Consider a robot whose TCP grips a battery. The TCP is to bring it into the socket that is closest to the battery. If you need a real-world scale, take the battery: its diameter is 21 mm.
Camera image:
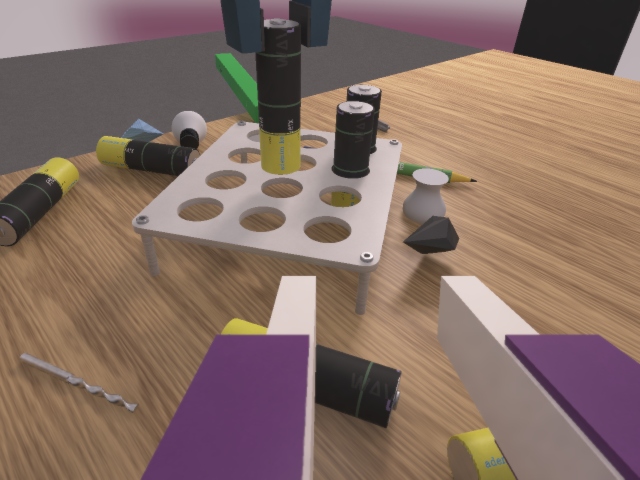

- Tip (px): (280, 166)
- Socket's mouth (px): (281, 187)
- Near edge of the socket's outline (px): (282, 198)
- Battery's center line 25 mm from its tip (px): (279, 121)
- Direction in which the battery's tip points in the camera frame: [-0.03, 0.81, 0.58]
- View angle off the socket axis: 61.0°
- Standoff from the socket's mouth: 12.6 mm
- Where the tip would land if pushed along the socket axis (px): (281, 186)
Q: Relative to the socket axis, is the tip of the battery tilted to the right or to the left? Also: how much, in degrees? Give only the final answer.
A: 0.3° right
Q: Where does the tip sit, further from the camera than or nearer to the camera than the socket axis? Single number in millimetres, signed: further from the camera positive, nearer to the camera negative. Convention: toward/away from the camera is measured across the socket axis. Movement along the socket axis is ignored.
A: 0.8
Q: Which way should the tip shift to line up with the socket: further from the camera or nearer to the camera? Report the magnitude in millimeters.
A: 0.8 mm nearer
